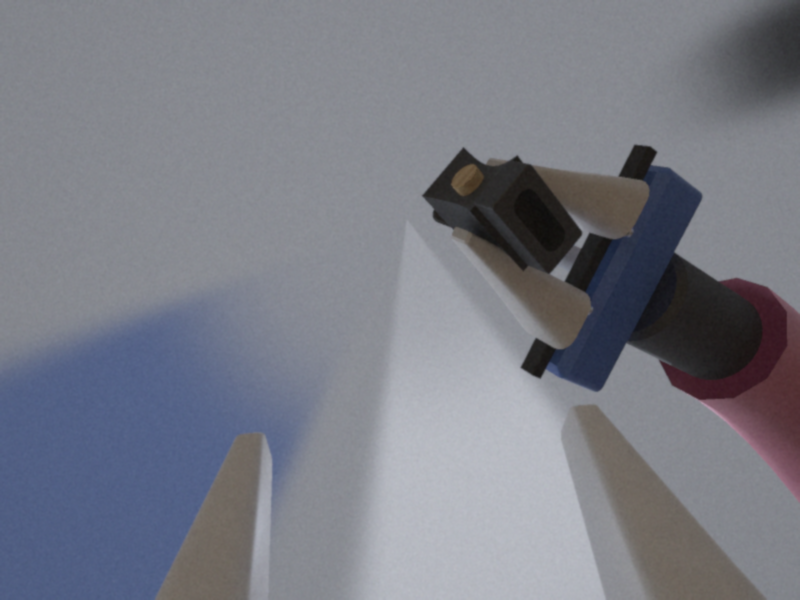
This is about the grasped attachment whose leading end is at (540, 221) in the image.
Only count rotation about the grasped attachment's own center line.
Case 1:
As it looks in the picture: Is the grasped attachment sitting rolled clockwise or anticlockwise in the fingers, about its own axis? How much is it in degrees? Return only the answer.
Clockwise, 17°
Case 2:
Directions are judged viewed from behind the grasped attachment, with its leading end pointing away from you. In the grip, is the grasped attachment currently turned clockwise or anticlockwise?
Anticlockwise
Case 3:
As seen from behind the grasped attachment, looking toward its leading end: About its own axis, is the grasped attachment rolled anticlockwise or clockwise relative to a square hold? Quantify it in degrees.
Anticlockwise, 17°
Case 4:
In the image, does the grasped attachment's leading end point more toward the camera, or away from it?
Toward
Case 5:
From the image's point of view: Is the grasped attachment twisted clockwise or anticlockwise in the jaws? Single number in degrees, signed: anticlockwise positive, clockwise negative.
-17
